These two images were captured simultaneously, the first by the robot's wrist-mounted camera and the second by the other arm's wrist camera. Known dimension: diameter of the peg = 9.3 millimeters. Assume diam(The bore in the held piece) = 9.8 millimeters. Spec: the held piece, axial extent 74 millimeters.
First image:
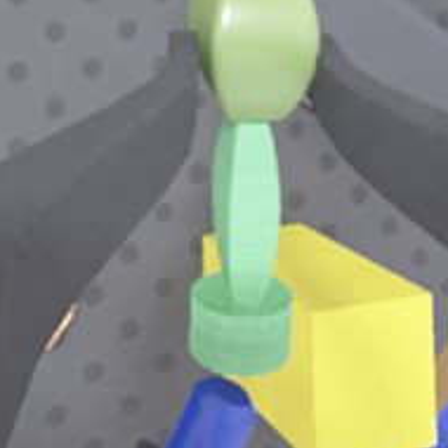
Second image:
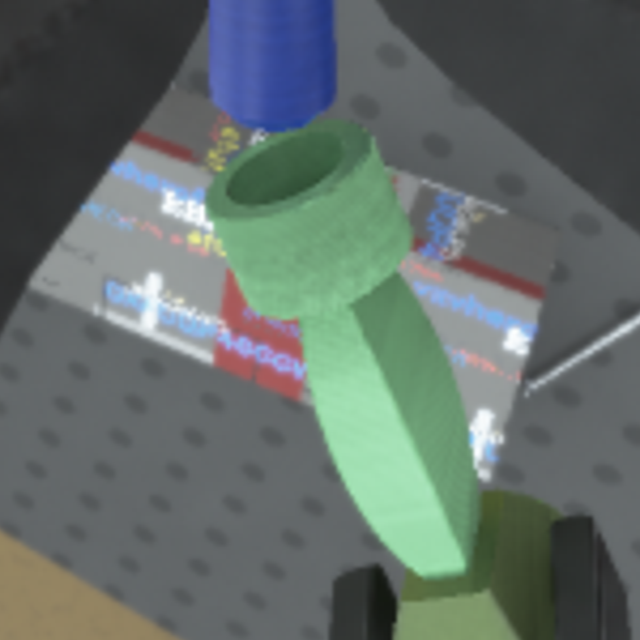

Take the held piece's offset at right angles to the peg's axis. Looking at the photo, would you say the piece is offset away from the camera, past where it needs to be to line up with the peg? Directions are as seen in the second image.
Yes
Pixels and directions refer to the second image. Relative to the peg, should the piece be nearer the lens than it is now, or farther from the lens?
Nearer
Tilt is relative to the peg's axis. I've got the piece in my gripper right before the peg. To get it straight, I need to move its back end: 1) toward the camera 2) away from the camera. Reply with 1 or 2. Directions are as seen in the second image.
2
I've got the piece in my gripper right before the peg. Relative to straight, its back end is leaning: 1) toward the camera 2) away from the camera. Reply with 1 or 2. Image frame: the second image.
1
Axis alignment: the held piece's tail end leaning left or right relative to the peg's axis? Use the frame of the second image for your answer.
right
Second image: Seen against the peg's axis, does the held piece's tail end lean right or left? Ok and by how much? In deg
right, 22.1°
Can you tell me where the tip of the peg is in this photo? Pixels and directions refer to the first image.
(230, 391)
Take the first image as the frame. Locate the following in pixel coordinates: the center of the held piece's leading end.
(240, 350)
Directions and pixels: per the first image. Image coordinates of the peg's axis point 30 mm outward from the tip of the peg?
(321, 197)
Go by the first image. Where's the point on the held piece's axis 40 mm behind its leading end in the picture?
(248, 64)
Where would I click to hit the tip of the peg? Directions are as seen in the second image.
(273, 112)
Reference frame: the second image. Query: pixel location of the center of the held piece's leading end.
(286, 168)
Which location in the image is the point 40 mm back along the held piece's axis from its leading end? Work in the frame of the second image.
(481, 607)
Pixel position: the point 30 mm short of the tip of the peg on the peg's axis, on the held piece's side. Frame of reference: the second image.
(277, 467)
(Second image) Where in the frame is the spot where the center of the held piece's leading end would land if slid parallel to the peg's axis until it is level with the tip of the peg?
(285, 104)
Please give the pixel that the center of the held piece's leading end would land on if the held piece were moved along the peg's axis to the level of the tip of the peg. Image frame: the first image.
(224, 383)
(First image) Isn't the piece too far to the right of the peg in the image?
No
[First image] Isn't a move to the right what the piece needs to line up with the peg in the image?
Yes
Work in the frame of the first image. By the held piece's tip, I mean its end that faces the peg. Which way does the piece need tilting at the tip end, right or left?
Left
